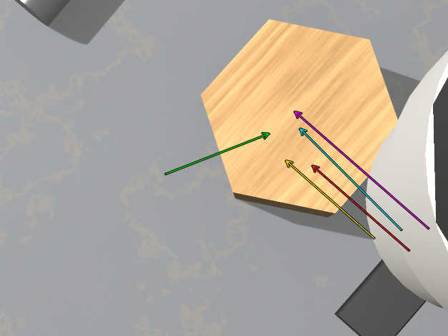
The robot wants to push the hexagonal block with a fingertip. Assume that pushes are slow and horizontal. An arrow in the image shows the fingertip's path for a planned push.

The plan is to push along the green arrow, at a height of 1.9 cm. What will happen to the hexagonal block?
It slides along with almost no turn.
